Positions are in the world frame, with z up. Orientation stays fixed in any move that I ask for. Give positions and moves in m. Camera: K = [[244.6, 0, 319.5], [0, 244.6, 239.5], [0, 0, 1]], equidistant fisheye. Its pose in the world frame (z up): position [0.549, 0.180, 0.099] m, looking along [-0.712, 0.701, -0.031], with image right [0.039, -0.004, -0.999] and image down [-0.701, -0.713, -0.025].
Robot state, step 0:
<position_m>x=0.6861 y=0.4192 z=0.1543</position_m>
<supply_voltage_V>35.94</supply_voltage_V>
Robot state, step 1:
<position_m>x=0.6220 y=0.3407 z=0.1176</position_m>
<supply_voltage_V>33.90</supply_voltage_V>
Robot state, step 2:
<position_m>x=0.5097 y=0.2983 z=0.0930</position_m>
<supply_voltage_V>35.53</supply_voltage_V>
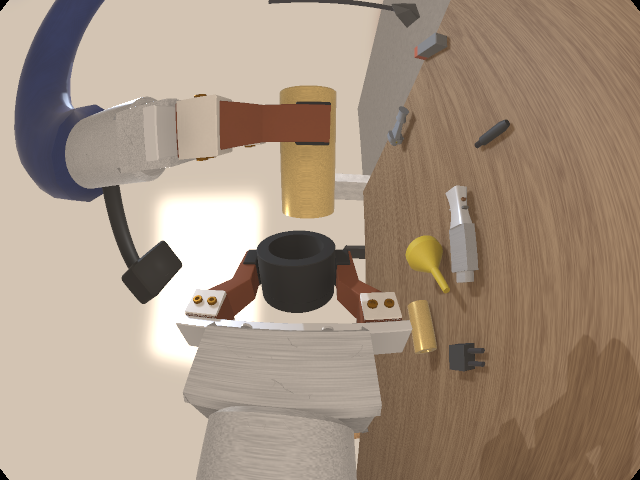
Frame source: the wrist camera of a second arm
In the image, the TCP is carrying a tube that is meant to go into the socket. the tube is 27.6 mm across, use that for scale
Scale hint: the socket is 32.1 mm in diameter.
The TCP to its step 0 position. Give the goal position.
x=0.6861 y=0.4192 z=0.1543
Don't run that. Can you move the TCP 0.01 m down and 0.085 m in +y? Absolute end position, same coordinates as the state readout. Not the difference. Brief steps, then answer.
Now at x=0.5097 y=0.2983 z=0.0930
Move by x=0.0000 y=0.0850 z=-0.0100
x: 0.5097 + 0.0000 = 0.5097
y: 0.2983 + 0.0850 = 0.3833
z: 0.0930 - 0.0100 = 0.0830
=> x=0.5097 y=0.3833 z=0.0830
